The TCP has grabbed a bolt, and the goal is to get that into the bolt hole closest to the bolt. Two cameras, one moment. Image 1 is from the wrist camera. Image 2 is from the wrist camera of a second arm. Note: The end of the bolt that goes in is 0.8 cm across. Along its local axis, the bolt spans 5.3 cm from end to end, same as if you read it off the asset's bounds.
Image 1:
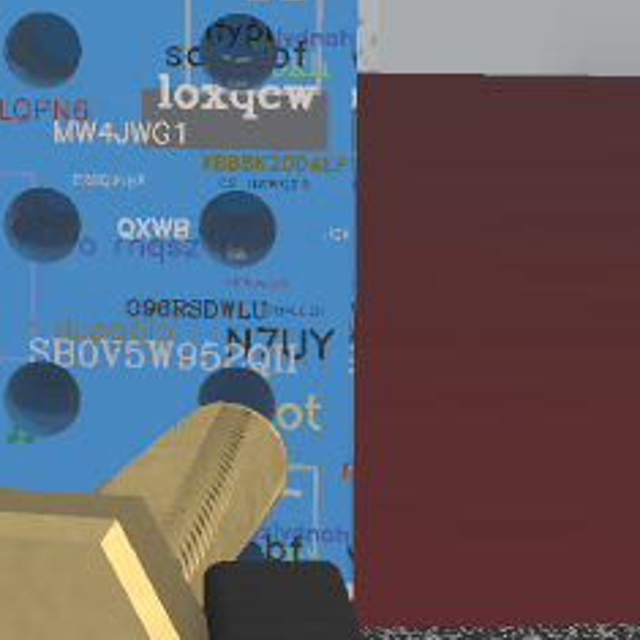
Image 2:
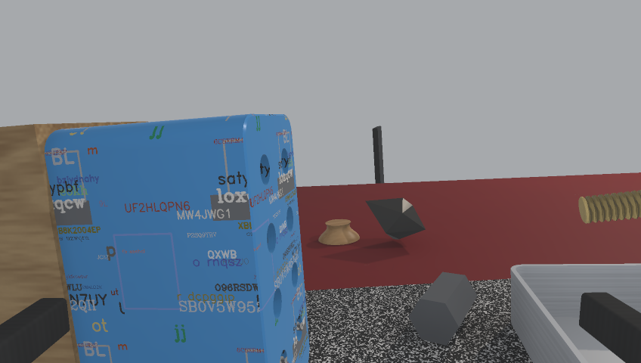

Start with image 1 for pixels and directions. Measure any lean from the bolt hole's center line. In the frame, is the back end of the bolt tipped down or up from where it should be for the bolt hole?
up

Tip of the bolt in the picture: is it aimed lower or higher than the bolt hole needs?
lower

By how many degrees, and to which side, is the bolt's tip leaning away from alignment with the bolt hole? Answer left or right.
8 degrees, right
